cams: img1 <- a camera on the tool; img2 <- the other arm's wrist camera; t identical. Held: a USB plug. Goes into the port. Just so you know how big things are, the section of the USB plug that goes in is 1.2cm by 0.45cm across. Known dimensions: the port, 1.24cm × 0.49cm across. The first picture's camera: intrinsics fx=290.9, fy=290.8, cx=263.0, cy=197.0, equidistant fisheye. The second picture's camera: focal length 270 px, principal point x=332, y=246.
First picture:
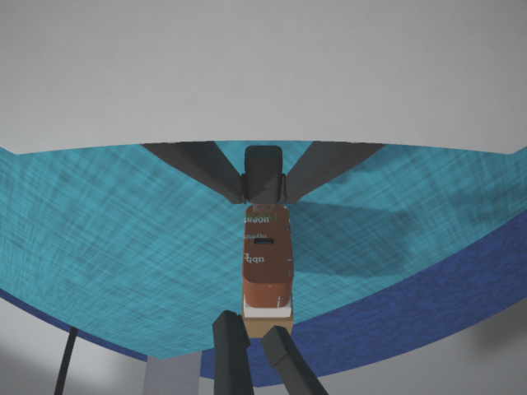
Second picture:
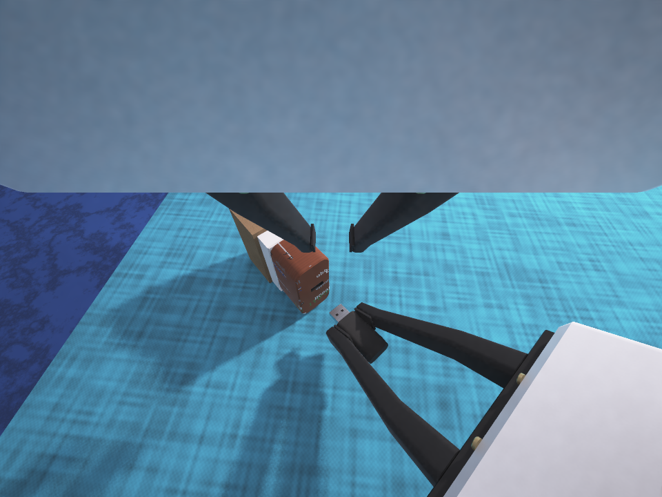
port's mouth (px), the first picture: x=263, y=240
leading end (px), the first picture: x=263, y=209
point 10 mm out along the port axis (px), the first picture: x=263, y=231
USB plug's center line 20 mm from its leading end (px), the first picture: x=263, y=188
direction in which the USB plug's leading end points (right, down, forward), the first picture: [0.00, 0.62, 0.79]
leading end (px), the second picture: x=335, y=309
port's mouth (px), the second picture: x=317, y=286
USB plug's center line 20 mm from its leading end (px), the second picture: x=352, y=326
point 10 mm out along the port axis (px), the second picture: x=325, y=295
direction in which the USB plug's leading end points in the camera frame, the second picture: [-0.64, -0.52, 0.57]
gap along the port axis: 22 mm
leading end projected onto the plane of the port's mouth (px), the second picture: x=317, y=290
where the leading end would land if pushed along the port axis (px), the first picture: x=263, y=232

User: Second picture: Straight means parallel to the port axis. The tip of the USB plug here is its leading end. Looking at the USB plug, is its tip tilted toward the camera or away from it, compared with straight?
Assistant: away

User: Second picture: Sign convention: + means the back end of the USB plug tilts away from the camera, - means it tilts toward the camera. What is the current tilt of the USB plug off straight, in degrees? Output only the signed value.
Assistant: -8

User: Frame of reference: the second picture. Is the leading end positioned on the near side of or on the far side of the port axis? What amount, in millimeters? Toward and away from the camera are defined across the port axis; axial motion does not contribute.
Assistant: 7 mm to the far side

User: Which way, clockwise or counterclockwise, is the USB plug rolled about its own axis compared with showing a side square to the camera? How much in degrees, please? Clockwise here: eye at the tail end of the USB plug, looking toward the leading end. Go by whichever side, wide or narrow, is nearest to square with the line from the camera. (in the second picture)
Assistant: Hard to tell from this view: somewhere between 22° clockwise and 9° counterclockwise. I'd look again from closer, or from another side.
